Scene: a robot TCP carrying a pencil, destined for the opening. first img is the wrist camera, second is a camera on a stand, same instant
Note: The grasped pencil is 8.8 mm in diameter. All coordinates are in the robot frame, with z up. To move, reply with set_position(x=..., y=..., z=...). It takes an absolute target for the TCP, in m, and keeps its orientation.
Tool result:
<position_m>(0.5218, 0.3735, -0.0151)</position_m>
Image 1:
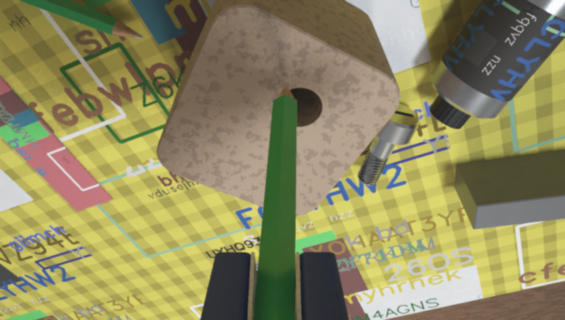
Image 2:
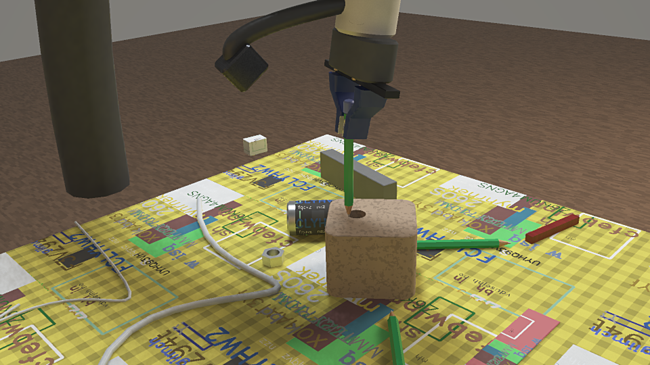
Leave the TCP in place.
set_position(x=0.5218, y=0.3735, z=-0.0151)
